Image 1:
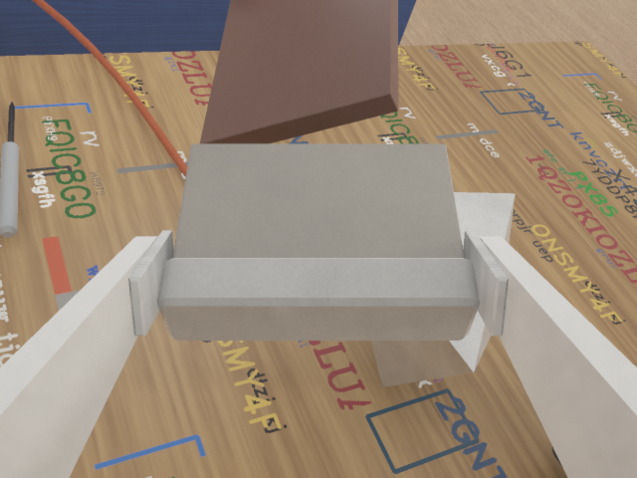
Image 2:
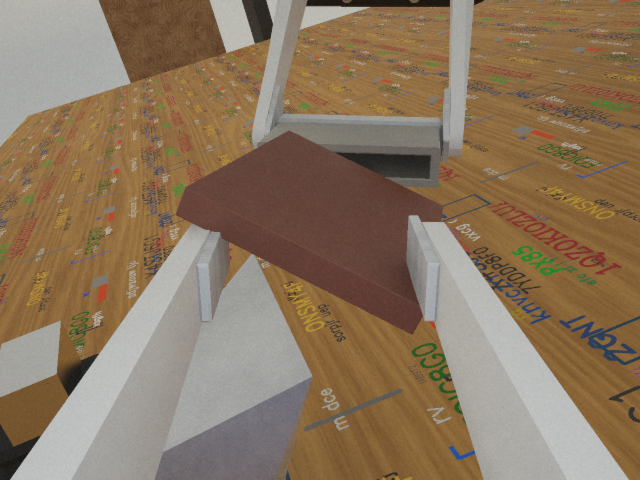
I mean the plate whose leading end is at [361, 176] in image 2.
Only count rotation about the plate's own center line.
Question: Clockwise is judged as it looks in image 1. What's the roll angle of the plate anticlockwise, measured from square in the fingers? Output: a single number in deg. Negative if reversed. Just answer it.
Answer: 24
